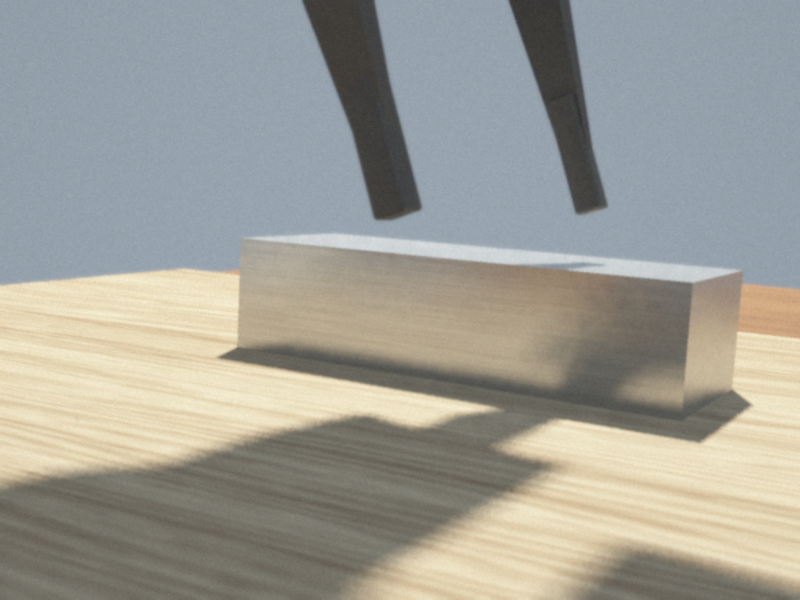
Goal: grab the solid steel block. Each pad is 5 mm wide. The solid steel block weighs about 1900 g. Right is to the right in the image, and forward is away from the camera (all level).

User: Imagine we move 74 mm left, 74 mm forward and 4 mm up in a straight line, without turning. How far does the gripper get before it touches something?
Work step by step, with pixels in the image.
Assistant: Path of the gripper's tip: (513, 212) to (248, 177)
Height above the table: 48 mm to 53 mm
Nothing is in the way.
Answer: All the way
